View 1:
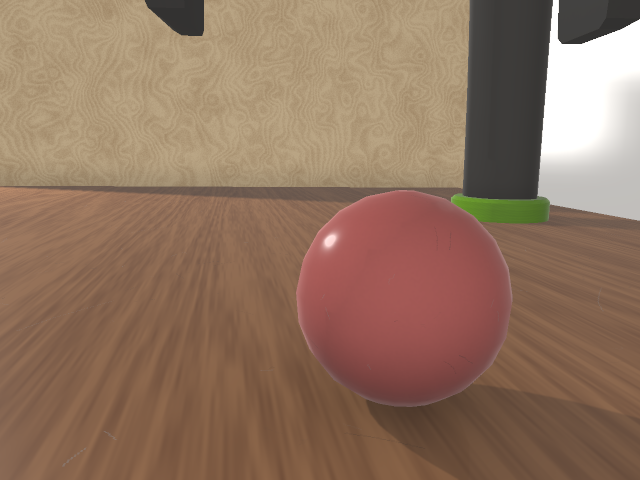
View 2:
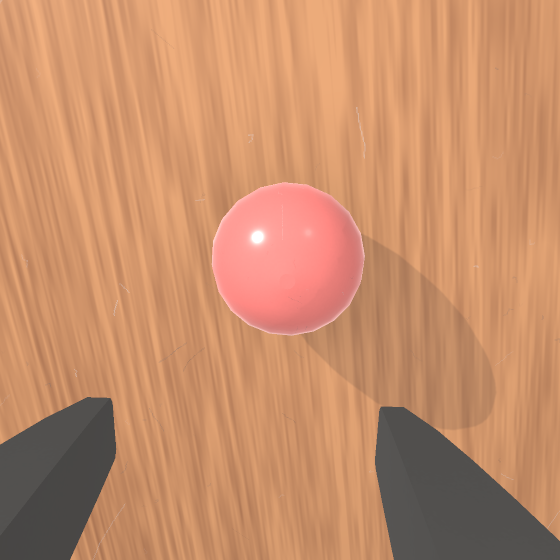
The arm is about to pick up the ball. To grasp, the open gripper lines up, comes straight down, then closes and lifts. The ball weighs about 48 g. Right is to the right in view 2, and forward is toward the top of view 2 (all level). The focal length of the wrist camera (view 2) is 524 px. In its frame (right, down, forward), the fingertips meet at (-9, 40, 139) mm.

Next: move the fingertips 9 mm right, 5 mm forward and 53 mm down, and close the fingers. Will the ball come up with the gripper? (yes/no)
no
